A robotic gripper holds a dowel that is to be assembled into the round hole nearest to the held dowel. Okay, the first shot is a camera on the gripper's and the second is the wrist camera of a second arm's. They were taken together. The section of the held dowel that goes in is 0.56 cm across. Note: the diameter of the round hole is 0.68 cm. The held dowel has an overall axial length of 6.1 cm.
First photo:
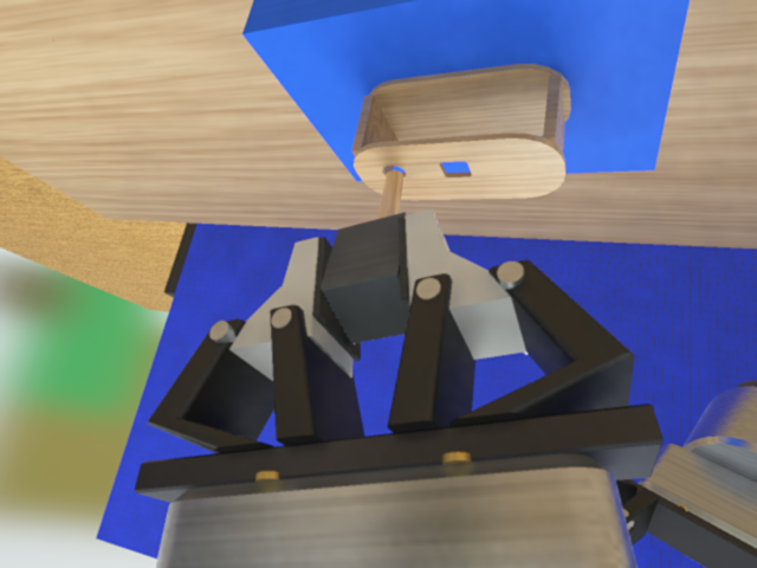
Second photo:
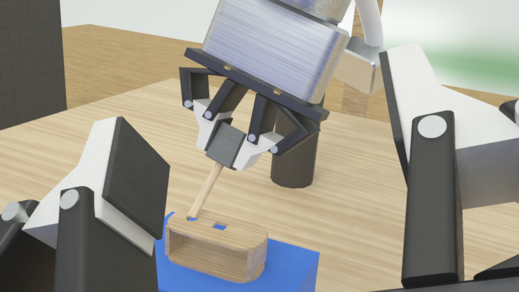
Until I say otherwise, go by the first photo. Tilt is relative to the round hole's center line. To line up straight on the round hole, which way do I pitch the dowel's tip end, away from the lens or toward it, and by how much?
Toward the lens, 33°
